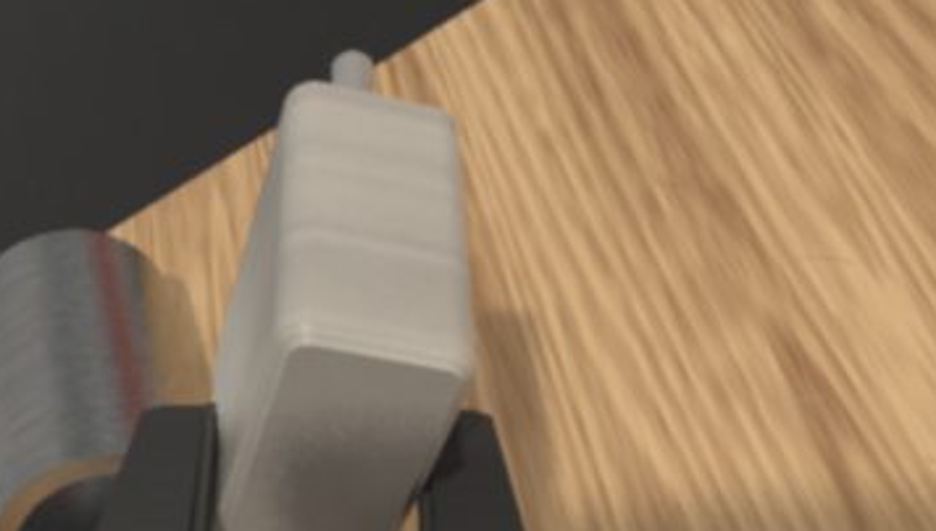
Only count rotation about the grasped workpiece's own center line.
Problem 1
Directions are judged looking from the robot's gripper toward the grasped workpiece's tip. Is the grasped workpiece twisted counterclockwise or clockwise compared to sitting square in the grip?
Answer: clockwise
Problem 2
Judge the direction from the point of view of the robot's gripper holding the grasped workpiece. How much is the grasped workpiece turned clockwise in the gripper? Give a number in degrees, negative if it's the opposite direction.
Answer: 15
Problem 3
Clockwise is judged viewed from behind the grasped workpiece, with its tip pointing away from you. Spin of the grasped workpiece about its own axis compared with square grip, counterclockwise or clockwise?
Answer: clockwise
